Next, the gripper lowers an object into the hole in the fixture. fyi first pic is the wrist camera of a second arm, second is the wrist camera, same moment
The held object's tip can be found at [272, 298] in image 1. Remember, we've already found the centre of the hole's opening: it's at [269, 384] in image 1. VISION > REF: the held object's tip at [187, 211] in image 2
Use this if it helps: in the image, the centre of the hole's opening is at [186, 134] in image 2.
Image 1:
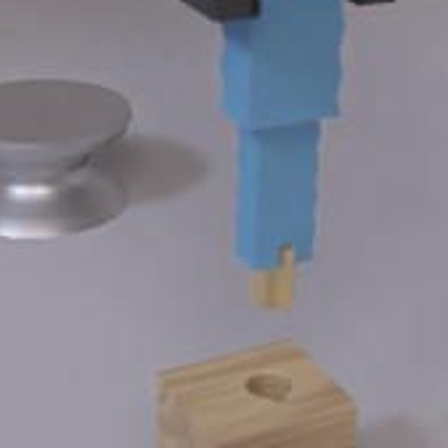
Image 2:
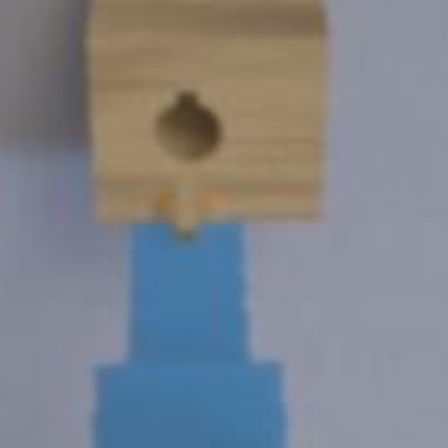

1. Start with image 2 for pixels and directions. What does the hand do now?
It's lined up and straight, so push it straight in.
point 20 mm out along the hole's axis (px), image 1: [273, 262]
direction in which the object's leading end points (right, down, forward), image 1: [-0.04, 0.95, 0.32]
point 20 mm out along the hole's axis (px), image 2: [187, 246]
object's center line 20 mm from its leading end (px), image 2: [188, 343]
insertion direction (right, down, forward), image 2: [0.01, -0.63, 0.78]
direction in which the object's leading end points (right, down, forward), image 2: [0.01, -0.63, 0.78]
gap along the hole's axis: 14 mm
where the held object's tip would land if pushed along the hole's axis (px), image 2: [186, 134]
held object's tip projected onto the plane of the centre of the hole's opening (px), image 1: [269, 384]
